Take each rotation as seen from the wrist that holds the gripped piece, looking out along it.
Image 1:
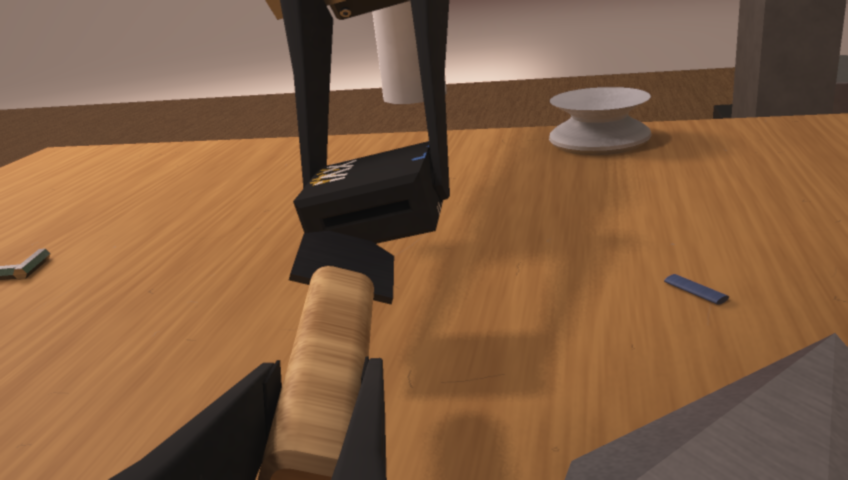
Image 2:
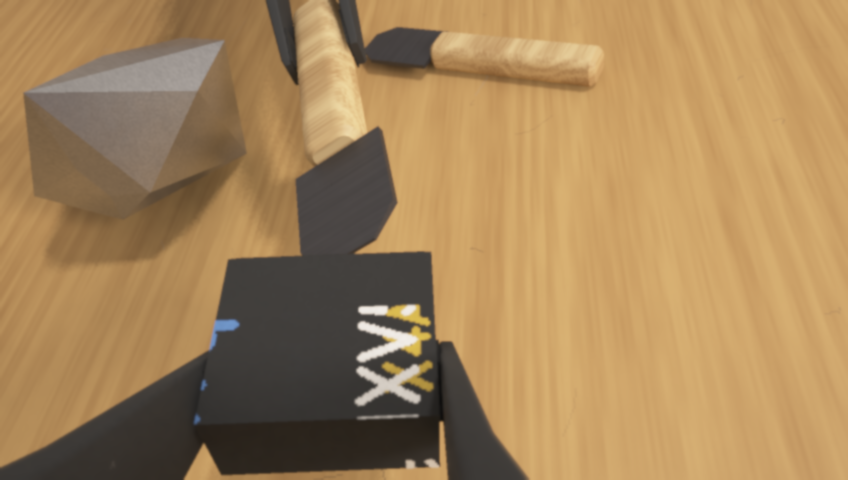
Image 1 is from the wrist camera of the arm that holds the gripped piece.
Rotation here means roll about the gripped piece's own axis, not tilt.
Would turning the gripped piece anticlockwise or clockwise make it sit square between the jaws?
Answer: anticlockwise

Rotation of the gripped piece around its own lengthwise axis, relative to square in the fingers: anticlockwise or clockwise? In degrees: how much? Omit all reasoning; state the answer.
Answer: clockwise, 18 degrees

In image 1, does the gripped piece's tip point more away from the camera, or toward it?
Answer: away

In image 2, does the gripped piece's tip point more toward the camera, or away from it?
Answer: toward
